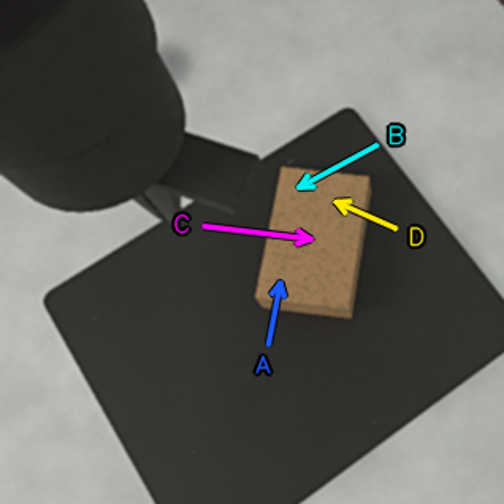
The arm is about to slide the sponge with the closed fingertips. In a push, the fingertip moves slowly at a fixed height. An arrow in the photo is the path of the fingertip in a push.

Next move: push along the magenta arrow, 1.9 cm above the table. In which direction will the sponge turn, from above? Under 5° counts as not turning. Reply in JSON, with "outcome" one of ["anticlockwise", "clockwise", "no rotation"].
{"outcome": "no rotation"}
